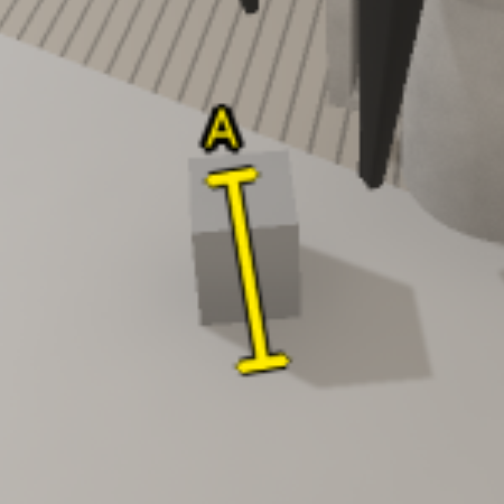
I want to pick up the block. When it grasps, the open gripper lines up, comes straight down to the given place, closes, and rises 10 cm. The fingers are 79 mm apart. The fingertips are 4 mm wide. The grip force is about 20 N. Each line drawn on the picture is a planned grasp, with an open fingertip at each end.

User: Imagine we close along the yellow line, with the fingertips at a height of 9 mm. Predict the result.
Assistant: It's held firmly, and lifts cleanly.
